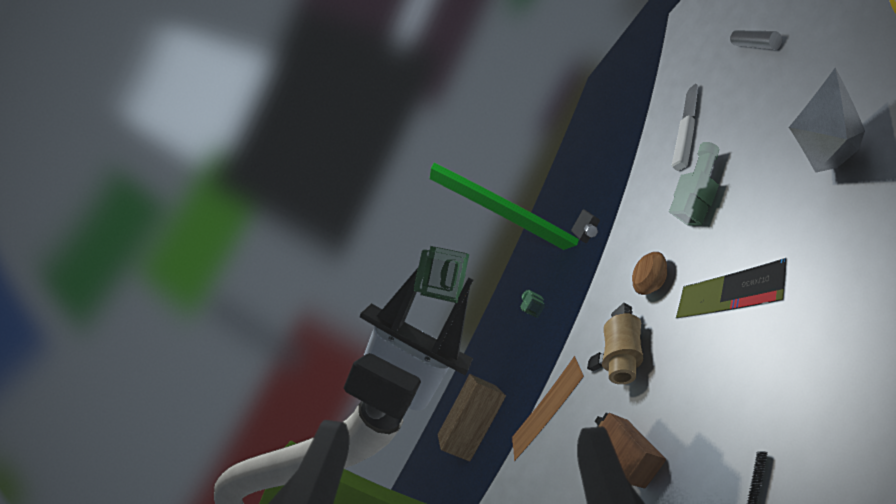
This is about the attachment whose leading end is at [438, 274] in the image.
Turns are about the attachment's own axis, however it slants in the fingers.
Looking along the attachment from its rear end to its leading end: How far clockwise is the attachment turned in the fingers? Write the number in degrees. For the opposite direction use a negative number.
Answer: 15.5
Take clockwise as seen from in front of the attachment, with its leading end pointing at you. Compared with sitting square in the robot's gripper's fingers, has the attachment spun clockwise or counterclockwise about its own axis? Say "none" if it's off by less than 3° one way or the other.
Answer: counterclockwise
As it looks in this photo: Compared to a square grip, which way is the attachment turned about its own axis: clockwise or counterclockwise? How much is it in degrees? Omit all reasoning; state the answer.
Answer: 15.5° counterclockwise
